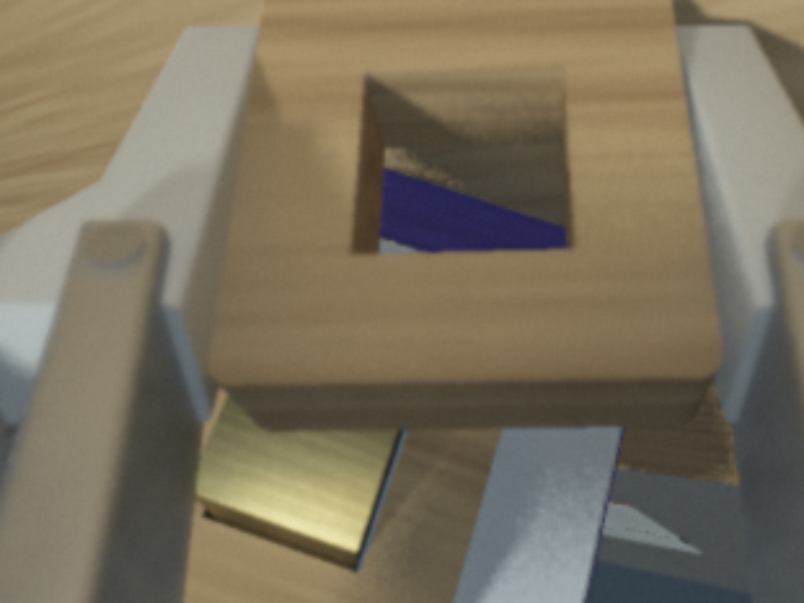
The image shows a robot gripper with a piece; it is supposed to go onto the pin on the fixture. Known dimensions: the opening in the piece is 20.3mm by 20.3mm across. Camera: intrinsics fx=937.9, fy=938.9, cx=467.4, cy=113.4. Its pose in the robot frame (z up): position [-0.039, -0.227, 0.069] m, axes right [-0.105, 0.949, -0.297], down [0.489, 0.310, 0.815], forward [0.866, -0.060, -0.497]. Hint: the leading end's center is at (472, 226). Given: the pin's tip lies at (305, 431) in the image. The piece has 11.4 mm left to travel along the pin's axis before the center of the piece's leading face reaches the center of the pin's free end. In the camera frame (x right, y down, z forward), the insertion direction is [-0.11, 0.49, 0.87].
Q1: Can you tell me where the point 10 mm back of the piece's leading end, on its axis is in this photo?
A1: (466, 182)

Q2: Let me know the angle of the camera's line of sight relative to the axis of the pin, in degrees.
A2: 11.2°

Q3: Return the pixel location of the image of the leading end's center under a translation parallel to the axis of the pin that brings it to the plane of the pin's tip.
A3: (462, 262)

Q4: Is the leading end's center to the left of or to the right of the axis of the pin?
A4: right

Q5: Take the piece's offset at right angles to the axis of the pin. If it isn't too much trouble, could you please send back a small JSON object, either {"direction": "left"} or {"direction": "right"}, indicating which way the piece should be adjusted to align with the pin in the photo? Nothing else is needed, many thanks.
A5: {"direction": "left"}

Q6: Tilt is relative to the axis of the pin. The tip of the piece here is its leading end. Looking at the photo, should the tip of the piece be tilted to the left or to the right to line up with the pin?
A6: To the left.

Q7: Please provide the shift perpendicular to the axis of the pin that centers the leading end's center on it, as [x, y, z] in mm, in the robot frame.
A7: [0.0, -10.3, 23.9]

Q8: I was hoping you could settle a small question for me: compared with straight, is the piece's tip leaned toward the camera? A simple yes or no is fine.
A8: Yes

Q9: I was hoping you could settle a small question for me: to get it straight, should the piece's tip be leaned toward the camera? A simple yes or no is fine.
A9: No

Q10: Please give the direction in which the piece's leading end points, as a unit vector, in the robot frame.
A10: [0.98, 0.18, 0.01]

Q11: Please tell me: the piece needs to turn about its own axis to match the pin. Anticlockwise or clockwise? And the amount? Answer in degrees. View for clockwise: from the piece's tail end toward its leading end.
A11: clockwise, 17.1°

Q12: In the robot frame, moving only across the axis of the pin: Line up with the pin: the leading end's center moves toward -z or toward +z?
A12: +z

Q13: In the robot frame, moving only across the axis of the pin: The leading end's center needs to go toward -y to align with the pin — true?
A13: yes

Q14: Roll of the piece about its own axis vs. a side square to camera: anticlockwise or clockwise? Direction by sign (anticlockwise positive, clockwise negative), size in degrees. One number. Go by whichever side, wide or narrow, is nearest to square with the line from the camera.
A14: -7.1

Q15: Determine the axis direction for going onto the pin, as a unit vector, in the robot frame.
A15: [1.00, 0.00, 0.00]

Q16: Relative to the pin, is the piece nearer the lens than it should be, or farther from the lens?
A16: Farther
